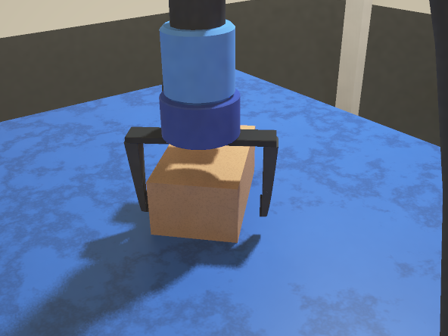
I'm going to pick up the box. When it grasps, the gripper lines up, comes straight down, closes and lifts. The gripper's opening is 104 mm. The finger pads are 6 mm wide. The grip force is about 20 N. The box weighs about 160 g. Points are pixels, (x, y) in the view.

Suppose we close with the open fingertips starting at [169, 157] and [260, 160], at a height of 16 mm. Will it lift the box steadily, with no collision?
Yes
